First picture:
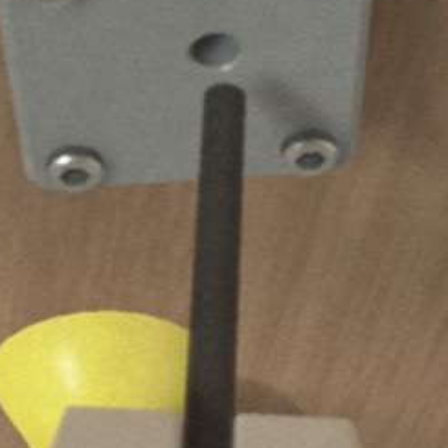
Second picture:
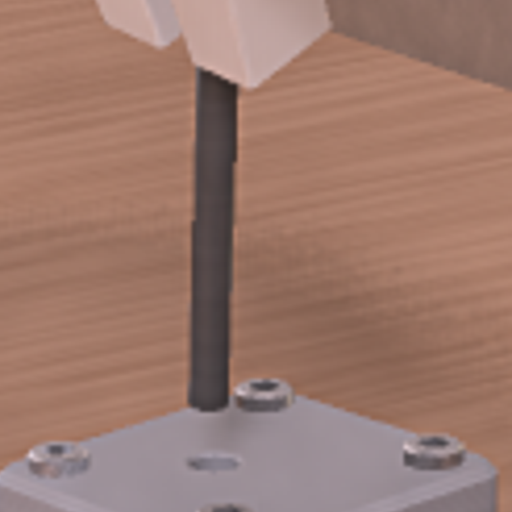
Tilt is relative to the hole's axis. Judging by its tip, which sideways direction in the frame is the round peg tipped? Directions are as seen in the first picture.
Right
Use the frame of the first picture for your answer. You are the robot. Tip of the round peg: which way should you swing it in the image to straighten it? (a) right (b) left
b
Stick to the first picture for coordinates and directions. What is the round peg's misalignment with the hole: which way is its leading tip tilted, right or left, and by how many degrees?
Right, 7 degrees
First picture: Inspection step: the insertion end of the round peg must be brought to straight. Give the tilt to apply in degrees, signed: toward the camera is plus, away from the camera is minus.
3°
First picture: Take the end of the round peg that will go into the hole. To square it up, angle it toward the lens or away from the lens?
Toward the lens
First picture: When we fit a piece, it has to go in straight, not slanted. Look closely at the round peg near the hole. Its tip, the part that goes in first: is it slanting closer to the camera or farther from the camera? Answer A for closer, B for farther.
B
